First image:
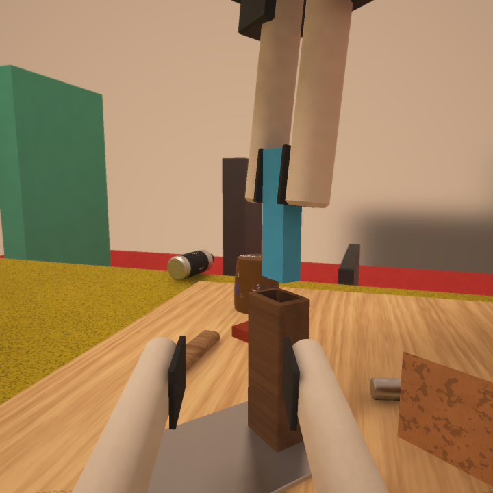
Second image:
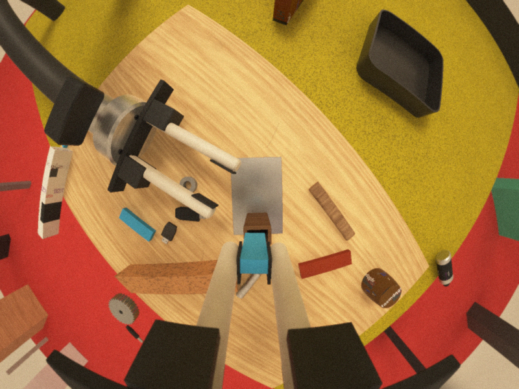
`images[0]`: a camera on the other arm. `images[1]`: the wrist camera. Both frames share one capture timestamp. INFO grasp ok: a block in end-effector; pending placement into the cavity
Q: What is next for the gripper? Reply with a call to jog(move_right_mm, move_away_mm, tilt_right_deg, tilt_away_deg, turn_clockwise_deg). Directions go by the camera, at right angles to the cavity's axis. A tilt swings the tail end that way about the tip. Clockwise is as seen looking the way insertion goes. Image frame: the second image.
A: jog(2.0, 0.4, 0, 0, -3)
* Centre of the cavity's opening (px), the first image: (278, 295)
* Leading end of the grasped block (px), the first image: (280, 278)
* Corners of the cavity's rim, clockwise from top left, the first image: (256, 292), (276, 289), (301, 298), (280, 302)
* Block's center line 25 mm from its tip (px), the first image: (281, 215)
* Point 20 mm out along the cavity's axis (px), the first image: (279, 246)
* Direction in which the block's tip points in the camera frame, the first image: [0.00, 0.99, 0.15]
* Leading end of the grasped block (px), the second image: (254, 238)
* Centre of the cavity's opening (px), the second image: (257, 236)
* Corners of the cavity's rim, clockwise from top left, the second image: (246, 230), (267, 229), (268, 241), (247, 242)
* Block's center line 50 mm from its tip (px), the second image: (254, 266)
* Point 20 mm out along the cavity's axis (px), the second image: (257, 244)
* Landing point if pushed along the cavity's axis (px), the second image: (254, 235)
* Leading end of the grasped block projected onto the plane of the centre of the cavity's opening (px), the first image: (280, 296)
